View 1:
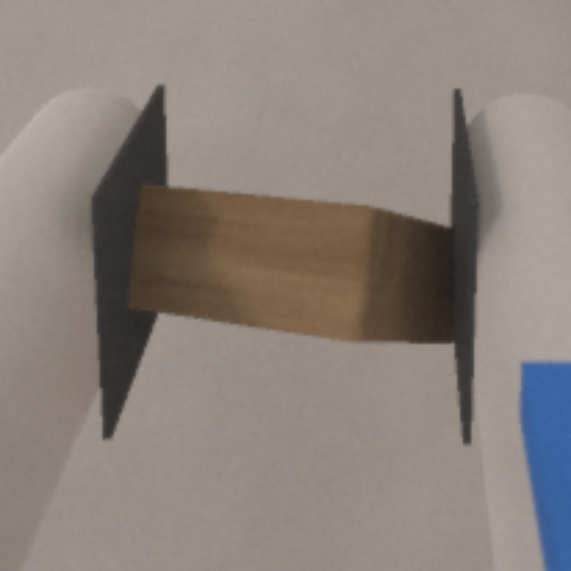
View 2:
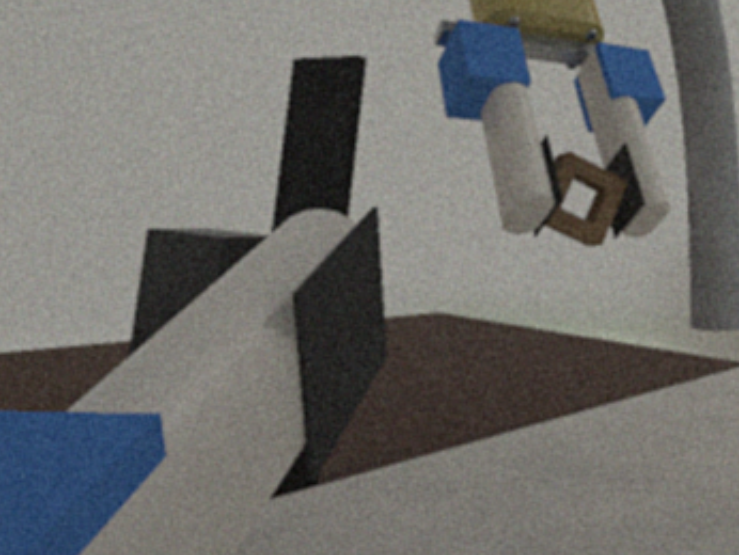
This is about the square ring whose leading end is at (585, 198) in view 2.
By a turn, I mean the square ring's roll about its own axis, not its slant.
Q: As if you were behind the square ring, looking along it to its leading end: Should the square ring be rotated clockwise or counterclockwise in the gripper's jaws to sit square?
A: Clockwise
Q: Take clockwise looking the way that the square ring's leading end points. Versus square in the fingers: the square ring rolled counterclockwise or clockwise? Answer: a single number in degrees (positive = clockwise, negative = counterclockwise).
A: -23.0
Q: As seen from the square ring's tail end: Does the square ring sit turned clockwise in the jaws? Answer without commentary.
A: No
